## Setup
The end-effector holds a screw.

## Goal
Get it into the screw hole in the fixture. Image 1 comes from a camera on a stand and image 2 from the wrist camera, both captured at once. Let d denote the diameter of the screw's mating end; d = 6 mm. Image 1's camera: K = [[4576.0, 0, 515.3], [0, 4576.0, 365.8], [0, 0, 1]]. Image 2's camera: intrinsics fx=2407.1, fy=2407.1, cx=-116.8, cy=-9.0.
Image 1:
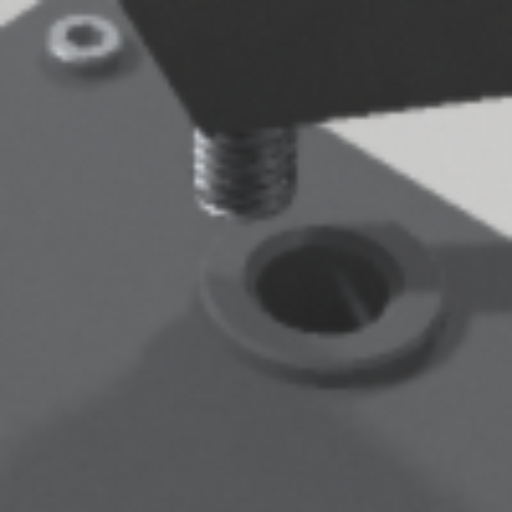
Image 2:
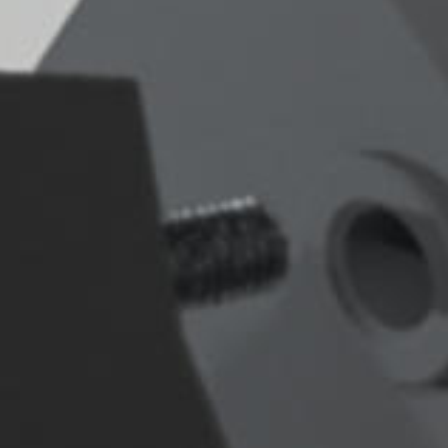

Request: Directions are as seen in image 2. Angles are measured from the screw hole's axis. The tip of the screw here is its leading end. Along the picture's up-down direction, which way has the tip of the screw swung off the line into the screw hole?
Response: Downward

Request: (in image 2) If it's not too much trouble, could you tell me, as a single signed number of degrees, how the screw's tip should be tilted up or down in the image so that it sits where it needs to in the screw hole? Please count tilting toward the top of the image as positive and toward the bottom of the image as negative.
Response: +6°

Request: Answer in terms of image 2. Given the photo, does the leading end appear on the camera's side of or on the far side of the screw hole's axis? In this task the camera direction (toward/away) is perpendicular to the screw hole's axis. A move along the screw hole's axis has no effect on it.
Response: Far side

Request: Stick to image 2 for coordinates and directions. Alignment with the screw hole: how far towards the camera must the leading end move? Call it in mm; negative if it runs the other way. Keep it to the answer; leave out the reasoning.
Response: 3

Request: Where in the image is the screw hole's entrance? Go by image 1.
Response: (324, 279)

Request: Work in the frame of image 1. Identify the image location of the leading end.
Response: (243, 193)

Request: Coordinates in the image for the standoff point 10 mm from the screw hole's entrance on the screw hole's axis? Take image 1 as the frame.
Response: (339, 144)

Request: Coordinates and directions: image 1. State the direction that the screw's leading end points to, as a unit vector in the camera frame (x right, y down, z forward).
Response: [-0.07, 0.80, 0.60]

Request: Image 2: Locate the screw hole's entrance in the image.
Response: (378, 274)

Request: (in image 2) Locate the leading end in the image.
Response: (261, 246)

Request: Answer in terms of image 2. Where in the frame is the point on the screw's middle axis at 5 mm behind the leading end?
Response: (194, 259)

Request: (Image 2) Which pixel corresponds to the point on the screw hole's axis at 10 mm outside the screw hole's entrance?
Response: (249, 322)

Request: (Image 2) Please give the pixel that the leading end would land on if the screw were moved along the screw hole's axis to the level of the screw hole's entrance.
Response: (321, 224)

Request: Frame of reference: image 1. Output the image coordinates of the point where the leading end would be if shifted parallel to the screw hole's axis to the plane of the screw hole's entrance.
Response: (237, 257)
